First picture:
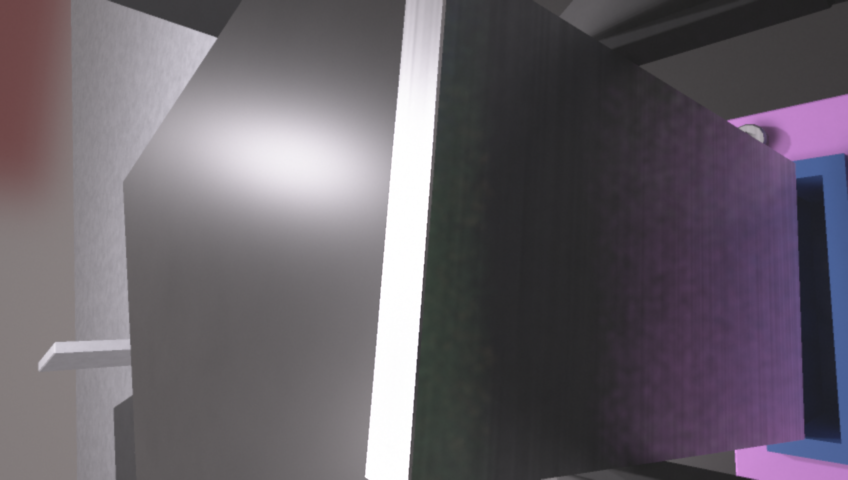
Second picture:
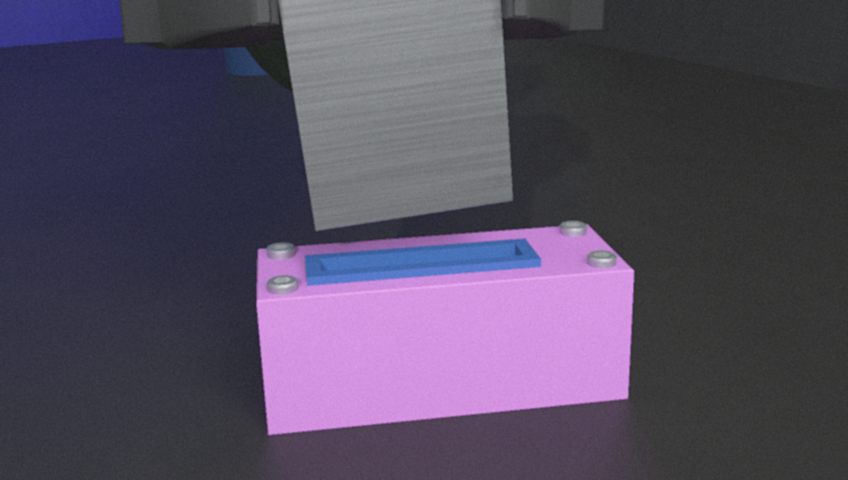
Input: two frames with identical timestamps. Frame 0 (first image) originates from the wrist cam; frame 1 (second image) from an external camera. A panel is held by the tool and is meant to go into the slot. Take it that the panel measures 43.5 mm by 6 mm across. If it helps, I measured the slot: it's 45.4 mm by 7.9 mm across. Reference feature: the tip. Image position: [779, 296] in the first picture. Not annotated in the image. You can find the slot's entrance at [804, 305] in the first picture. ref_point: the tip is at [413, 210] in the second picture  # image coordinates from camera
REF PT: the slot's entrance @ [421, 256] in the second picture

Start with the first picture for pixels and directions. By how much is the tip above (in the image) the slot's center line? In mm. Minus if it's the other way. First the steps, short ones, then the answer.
Tip at [779, 296], slot at [804, 305]
Gap along the axis ≈ 11.4 mm
Pushed straight in, it lands at [797, 296]
Its miss has a component of 9.0 px toward the top of the picture
Scale that way ≈ 5.73 px/mm
Offset = 9.0 / 5.73 = 1.6 mm
So: 1.6
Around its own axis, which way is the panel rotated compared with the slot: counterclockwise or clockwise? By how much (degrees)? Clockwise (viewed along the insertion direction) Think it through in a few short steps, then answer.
Across its tip, its midline runs from [775, 167] to [783, 435]
Matched to the slot, that would run from [775, 167] to [783, 435]
So it's rolled about 0°
So: 0°
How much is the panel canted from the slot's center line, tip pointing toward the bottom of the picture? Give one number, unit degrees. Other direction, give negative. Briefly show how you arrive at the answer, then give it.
Tip at [779, 296]
50 mm back along its center line: [589, 251]
If it were straight, that would be at [639, 291]
The difference has a component of 42.8 px toward the top of the picture
At about 9.67 px/mm, that's 42.8 / 9.67 = 4.4 mm
Its tail end leans asin(4.4 / 50) = 5° that way, so its tip points toward the bottom of the picture
So: 5
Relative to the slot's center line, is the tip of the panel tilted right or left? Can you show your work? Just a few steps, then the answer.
Tip at [779, 296]
50 mm back along its center line: [589, 251]
If it were straight, that would be at [639, 291]
The difference has a component of 50.3 px left
At about 9.04 px/mm, that's 50.3 / 9.04 = 5.6 mm
Its tail end leans asin(5.6 / 50) = 6° that way, so its tip points right
So: Right
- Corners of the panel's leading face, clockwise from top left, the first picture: [756, 170], [795, 163], [804, 439], [762, 432]
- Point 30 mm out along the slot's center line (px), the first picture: [750, 306]
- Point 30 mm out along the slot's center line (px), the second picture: [417, 126]
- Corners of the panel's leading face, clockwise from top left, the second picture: [314, 220], [506, 190], [512, 200], [315, 231]
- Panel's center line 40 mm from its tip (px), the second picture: [393, 31]
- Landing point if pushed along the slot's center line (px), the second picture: [414, 258]
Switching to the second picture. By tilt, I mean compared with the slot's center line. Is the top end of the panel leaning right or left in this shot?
Left.
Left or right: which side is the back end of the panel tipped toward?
Left
